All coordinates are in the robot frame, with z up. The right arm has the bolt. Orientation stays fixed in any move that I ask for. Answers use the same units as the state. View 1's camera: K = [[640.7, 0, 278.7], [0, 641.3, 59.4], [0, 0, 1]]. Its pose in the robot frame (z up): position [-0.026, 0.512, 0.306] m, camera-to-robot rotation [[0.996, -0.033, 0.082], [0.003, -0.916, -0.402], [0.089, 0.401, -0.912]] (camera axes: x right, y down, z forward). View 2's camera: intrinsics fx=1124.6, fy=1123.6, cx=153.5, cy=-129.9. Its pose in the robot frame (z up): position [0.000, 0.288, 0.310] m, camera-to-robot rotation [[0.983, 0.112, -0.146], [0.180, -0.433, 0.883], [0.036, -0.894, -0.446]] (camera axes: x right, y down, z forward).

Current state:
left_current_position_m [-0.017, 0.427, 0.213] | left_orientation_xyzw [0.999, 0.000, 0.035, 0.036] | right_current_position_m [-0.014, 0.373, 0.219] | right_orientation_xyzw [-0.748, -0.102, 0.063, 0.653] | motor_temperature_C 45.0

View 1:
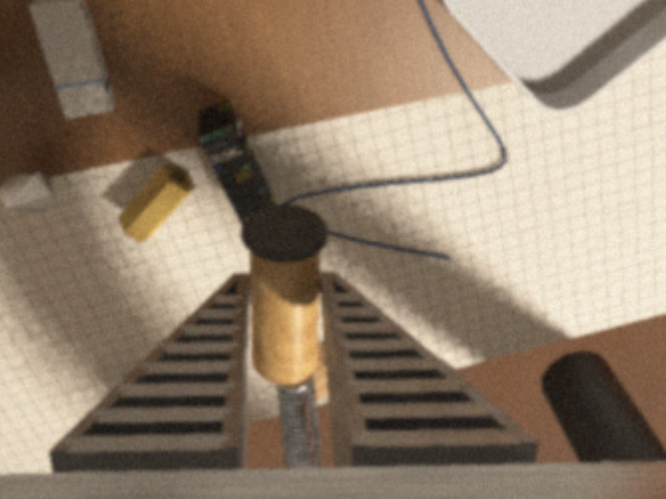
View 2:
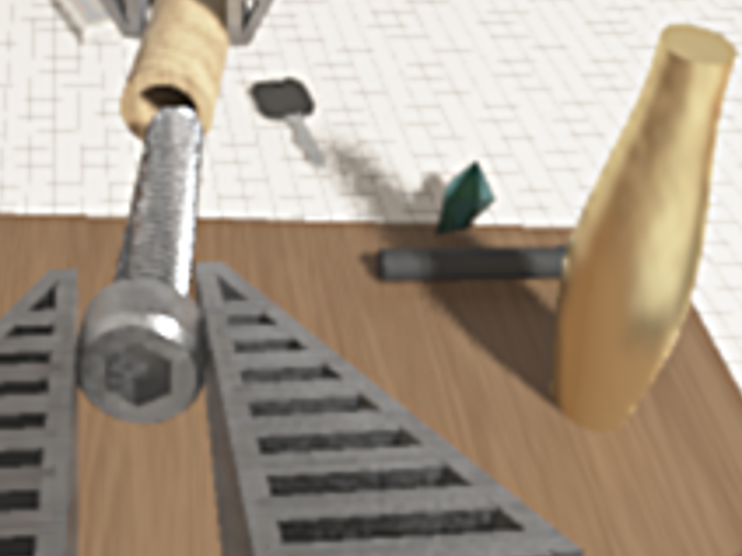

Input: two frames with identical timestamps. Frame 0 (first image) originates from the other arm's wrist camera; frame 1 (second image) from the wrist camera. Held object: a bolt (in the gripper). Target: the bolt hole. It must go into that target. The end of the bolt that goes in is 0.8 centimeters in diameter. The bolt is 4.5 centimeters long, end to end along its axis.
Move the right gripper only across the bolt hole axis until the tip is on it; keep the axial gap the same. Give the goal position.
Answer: [-0.016, 0.373, 0.219]
